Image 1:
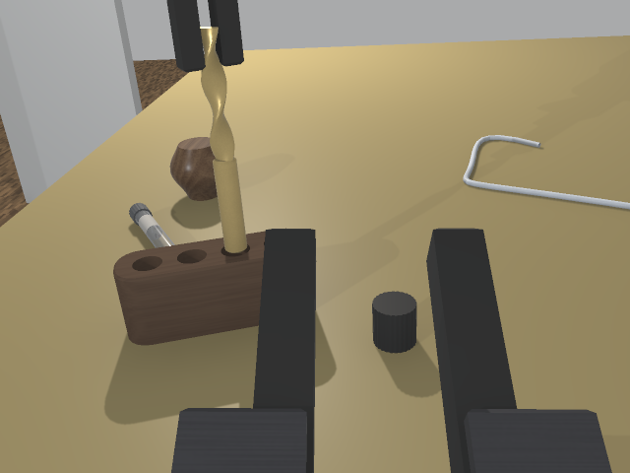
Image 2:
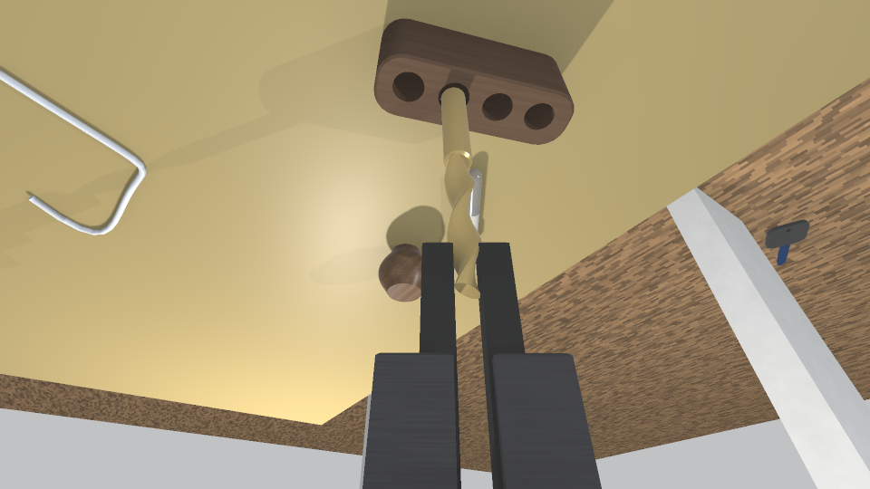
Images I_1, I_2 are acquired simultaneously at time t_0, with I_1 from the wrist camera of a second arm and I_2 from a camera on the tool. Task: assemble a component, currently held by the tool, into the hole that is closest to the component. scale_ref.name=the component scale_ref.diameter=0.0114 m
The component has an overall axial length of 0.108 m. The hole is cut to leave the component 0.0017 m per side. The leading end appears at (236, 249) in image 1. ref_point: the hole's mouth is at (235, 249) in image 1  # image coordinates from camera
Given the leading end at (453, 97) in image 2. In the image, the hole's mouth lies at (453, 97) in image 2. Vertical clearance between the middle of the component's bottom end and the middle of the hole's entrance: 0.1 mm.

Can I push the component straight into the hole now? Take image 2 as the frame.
Yes. It's lined up and straight, so push it straight in.
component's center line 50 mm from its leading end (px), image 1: (223, 155)
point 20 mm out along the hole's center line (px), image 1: (230, 213)
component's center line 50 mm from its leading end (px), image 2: (458, 165)
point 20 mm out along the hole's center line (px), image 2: (455, 121)
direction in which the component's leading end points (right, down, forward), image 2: [0.00, -0.78, 0.63]
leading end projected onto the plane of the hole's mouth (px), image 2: (453, 97)
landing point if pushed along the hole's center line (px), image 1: (236, 249)

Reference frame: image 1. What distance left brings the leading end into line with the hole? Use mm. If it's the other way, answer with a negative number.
0.5
